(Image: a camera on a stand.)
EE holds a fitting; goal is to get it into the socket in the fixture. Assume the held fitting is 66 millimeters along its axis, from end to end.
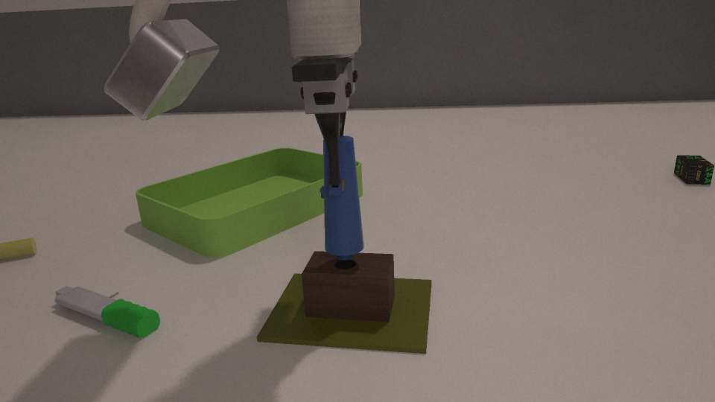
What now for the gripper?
It's lined up and straight, so guide it straight in.
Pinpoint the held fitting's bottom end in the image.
[344, 256]
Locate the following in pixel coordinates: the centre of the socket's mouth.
[345, 263]
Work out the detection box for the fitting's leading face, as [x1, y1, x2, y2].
[336, 252, 353, 260]
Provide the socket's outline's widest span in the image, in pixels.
20 px
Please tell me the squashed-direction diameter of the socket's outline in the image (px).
9 px
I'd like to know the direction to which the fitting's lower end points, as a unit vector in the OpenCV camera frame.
[0.04, 0.94, 0.35]
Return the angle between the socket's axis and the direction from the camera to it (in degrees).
62.5°
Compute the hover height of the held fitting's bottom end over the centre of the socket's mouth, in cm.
0.48 cm
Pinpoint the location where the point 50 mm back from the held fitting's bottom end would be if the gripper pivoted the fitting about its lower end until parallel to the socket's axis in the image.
[339, 169]
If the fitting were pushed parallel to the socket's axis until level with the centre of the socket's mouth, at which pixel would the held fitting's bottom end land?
[345, 264]
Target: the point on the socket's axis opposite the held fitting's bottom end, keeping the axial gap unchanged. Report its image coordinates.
[344, 256]
